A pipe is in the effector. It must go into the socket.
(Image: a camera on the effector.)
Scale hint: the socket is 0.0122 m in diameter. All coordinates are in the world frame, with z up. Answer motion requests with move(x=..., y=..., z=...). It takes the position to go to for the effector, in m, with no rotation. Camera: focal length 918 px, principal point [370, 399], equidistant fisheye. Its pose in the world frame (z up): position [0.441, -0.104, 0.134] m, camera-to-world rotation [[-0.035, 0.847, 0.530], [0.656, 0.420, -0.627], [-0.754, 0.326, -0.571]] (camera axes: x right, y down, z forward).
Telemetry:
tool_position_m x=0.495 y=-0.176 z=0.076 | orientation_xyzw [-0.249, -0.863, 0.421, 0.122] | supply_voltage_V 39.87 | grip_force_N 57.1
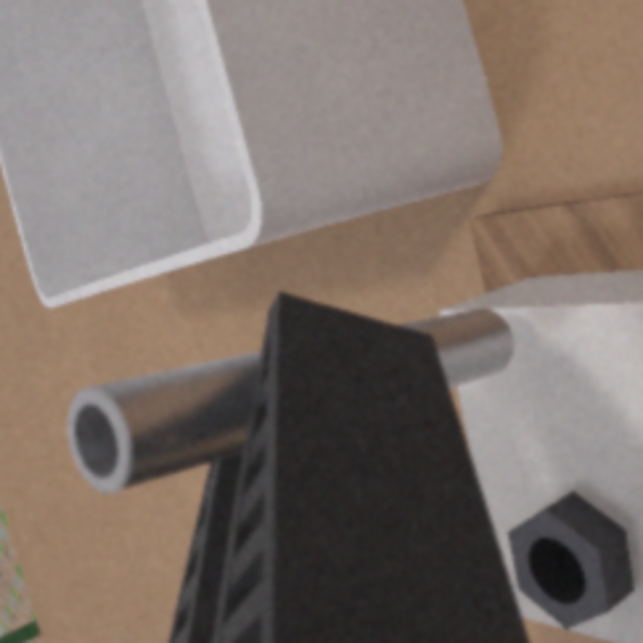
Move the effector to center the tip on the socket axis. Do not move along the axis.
move(x=0.530, y=-0.158, z=0.076)
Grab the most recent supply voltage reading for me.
39.87 V
